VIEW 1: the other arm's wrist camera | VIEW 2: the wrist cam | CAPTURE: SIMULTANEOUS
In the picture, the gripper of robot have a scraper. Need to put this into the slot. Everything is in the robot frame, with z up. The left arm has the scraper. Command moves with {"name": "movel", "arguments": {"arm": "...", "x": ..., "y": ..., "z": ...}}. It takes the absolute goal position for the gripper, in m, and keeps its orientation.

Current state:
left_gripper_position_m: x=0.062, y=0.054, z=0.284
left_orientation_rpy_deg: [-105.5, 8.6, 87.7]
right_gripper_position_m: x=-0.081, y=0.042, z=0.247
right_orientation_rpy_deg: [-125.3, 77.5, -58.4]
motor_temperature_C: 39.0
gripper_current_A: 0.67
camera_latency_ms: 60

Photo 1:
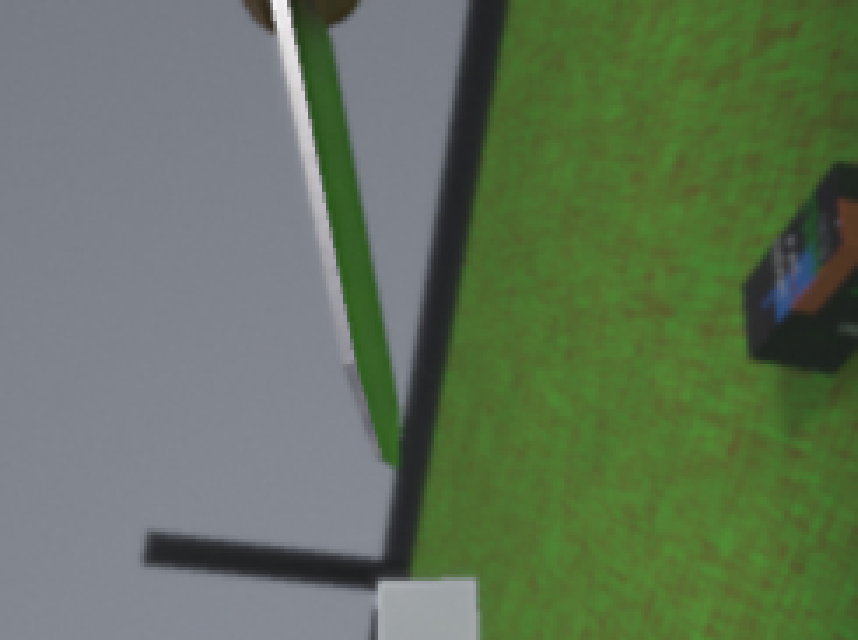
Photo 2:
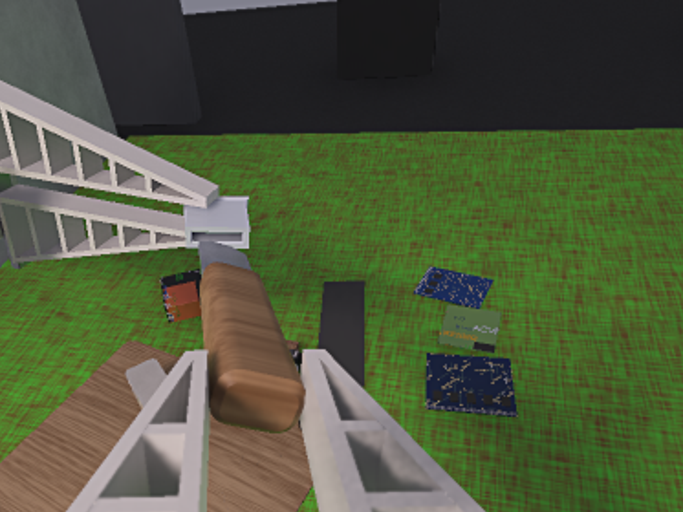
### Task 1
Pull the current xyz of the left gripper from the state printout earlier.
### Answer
x=0.062, y=0.054, z=0.284

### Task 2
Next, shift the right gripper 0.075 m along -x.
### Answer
{"name": "movel", "arguments": {"arm": "right", "x": -0.156, "y": 0.042, "z": 0.247}}
